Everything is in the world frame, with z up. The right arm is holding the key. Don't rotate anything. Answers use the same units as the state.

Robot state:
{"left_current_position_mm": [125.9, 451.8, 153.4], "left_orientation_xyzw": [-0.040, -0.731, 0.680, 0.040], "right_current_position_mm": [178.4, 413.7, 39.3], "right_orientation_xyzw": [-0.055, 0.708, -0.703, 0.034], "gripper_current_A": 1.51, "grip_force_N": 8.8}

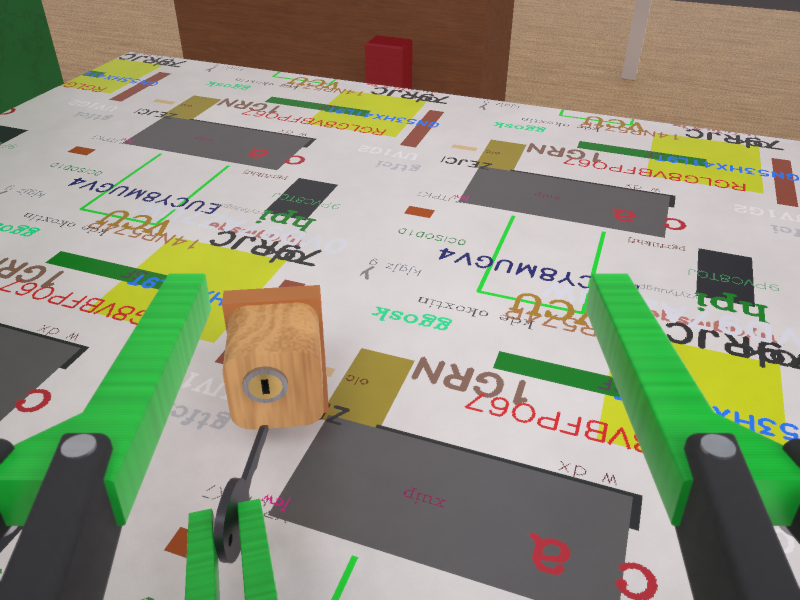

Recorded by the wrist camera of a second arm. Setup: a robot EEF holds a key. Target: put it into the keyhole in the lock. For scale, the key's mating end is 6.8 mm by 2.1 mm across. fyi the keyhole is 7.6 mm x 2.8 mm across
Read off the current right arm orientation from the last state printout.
[-0.055, 0.708, -0.703, 0.034]
